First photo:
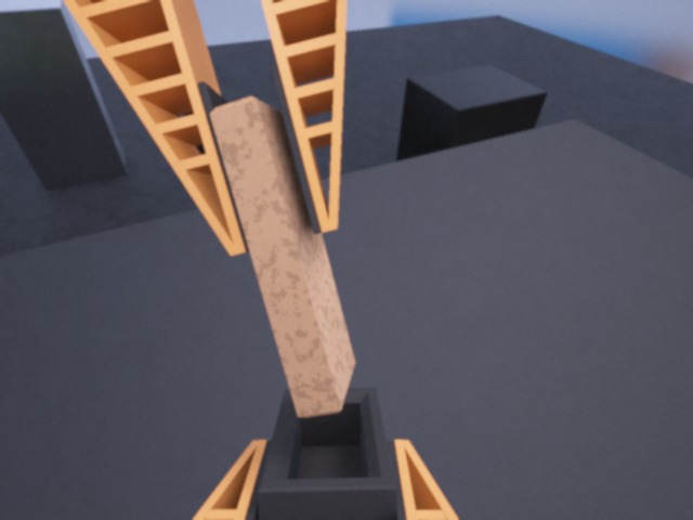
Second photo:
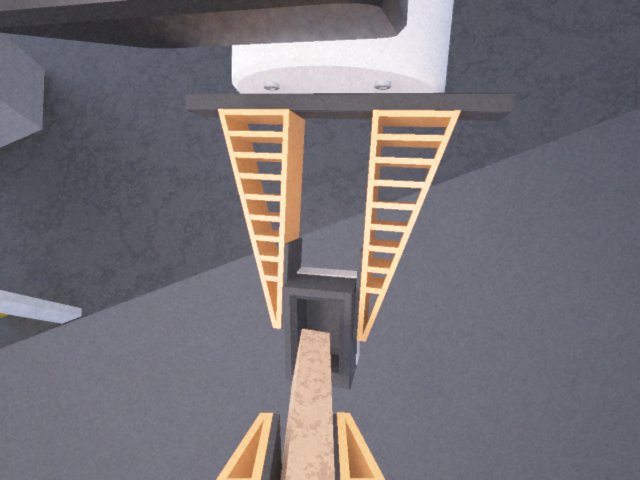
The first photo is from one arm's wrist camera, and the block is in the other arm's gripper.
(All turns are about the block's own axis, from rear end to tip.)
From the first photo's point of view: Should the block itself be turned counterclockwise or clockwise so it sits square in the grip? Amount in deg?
10 deg counterclockwise
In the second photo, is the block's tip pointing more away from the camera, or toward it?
away
